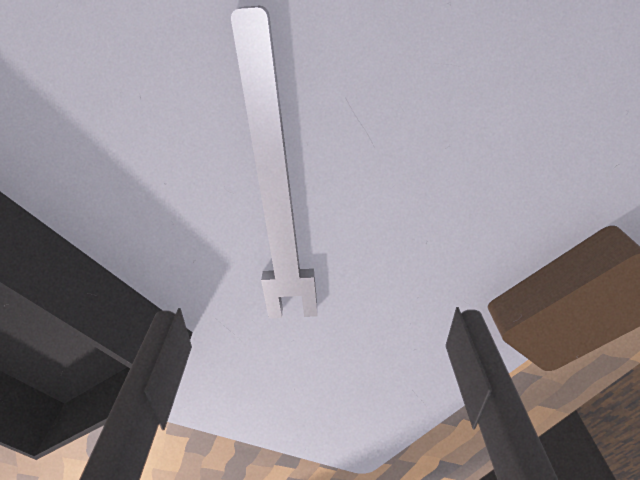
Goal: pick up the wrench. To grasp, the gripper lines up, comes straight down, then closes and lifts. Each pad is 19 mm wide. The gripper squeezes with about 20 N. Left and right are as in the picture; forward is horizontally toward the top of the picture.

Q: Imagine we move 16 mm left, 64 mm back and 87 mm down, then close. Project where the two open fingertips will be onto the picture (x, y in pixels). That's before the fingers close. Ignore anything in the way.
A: [220, 289] and [363, 289]

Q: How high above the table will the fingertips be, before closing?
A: 3 mm

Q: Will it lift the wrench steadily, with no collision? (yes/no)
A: yes

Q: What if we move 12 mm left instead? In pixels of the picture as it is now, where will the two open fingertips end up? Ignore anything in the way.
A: [150, 328] and [414, 327]

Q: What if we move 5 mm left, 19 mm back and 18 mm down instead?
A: [195, 325] and [415, 324]

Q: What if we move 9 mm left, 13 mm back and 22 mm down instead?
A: [185, 308] and [405, 307]

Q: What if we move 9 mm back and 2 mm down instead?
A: [193, 339] and [443, 338]

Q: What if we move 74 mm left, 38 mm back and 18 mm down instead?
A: [41, 355] and [246, 354]

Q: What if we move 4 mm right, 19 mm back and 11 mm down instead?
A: [216, 339] and [444, 338]

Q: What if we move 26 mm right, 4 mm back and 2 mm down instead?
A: [267, 329] and [522, 328]
